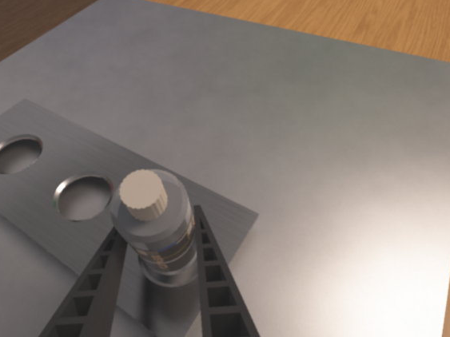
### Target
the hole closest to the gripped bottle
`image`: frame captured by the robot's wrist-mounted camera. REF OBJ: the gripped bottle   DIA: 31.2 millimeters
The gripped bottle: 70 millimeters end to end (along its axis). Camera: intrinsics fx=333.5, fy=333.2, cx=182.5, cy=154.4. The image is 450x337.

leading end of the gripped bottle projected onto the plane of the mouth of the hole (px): (171,249)
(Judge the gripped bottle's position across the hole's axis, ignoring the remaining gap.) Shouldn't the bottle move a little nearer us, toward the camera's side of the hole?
Yes
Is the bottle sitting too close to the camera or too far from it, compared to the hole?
Too far
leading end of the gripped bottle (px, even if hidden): (170,245)
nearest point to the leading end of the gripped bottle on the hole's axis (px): (172,246)
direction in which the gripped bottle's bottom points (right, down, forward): [0.12, 0.52, 0.84]
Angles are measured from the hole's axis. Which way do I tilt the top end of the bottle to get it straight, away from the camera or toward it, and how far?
Away from the camera, 8.9 degrees
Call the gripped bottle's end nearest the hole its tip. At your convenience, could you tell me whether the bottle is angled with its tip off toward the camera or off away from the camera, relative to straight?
Away
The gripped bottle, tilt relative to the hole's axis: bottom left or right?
right
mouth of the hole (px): (173,250)
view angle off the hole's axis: 26.2°
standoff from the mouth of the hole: 5 mm
